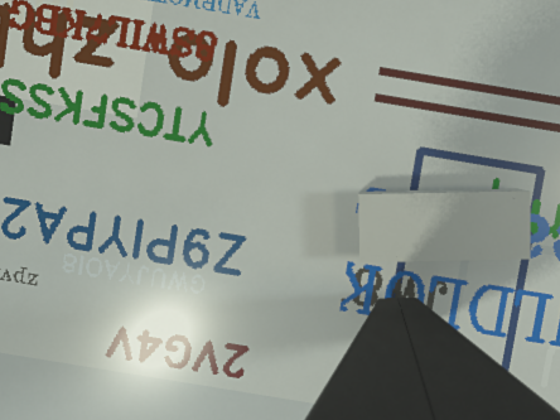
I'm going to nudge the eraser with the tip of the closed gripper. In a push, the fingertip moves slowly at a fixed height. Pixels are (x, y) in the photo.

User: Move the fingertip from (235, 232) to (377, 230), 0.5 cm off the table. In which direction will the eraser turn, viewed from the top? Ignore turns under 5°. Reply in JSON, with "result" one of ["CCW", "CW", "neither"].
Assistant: {"result": "neither"}
